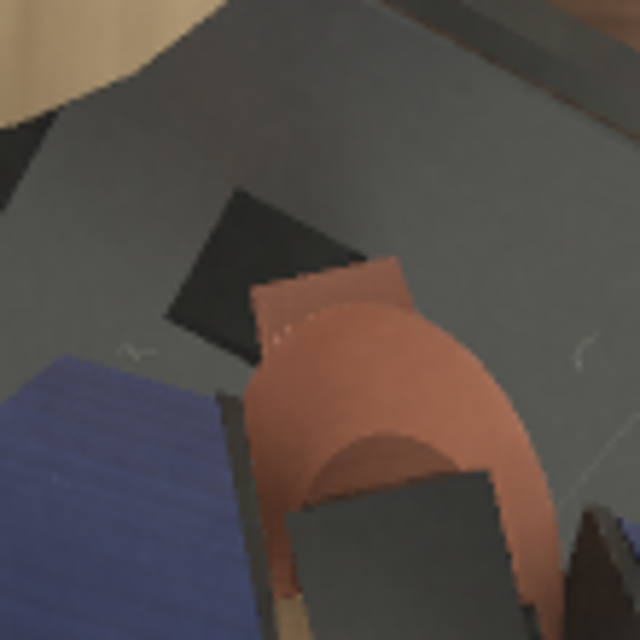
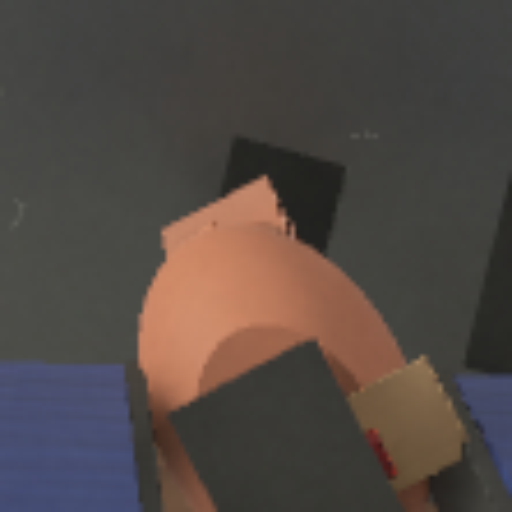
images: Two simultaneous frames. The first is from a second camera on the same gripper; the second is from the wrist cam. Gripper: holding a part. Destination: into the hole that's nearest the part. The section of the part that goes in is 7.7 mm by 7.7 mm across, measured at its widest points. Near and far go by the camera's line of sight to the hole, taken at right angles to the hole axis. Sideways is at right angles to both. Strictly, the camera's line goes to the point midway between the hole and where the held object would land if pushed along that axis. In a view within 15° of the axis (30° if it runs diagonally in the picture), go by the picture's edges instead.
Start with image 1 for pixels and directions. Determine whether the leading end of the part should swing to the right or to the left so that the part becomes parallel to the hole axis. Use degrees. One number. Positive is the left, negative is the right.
2.6
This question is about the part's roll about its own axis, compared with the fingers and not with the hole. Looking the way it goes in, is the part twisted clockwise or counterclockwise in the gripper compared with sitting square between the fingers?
It's twisted counterclockwise in the gripper.
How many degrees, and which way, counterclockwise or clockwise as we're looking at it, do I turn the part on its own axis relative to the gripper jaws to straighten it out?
28.9 degrees clockwise
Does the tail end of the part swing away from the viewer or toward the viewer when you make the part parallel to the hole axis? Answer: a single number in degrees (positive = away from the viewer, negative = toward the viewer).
4.1
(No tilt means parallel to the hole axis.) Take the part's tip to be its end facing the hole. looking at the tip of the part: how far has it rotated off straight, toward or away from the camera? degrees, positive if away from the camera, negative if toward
+4.1°
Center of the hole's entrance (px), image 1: (265, 287)
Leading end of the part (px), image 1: (338, 342)
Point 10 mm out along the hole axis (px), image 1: (289, 350)
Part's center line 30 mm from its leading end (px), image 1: (393, 549)
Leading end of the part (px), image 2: (240, 253)
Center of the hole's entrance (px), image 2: (277, 209)
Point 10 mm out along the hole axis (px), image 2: (279, 245)
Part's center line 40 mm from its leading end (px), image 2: (303, 480)
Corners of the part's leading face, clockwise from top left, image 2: (161, 228), (265, 174), (320, 279), (215, 333)
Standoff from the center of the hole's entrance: 0.0093 m
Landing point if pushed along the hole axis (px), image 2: (240, 220)
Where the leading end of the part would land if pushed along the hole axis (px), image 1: (313, 284)
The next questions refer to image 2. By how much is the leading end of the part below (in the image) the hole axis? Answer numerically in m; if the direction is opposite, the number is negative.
0.0008
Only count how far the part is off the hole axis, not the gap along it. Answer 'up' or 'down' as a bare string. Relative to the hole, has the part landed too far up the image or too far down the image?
down
